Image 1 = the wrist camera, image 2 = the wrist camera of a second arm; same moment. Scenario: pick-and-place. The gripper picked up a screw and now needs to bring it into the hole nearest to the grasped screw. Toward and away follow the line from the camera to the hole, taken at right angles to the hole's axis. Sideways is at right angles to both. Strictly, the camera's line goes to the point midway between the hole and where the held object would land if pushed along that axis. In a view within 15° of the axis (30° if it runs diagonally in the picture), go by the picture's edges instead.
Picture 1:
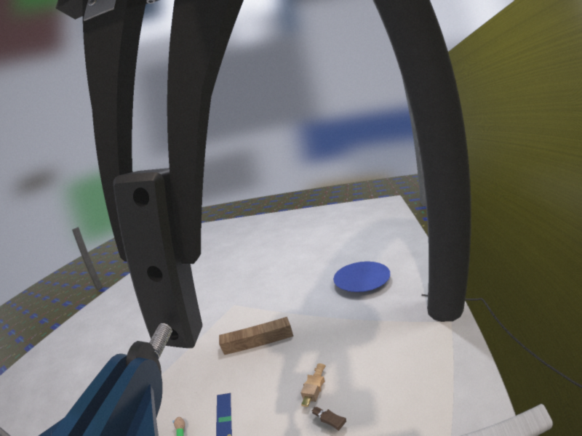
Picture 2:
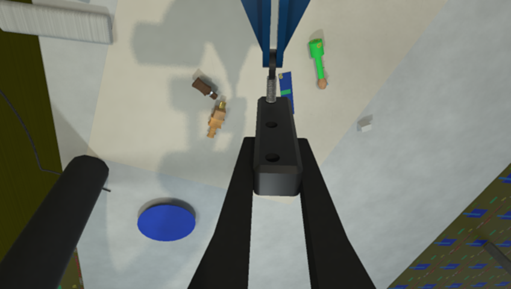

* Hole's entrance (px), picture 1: (171, 334)
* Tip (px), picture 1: (165, 328)
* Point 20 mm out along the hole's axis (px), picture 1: (153, 368)
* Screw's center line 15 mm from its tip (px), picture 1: (151, 355)
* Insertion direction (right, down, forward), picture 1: [-0.02, -0.27, 0.96]
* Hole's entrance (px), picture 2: (270, 101)
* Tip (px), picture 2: (271, 100)
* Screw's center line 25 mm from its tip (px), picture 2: (272, 58)
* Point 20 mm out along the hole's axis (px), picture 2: (272, 69)
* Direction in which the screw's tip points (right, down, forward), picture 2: [-0.01, 0.85, 0.52]
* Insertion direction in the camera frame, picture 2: [0.00, 0.82, 0.57]
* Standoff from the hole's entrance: 3 mm
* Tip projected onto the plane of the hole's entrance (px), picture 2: (270, 105)
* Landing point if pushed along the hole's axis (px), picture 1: (168, 323)

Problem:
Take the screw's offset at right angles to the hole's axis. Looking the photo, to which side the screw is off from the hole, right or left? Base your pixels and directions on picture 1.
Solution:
Left

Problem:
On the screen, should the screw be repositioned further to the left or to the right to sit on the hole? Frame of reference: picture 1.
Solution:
It should be repositioned further to the right.

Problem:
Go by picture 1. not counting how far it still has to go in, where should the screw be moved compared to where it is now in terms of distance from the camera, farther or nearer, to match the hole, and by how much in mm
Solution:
farther, 4 mm

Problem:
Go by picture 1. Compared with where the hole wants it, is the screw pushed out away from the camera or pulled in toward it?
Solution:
Pulled in
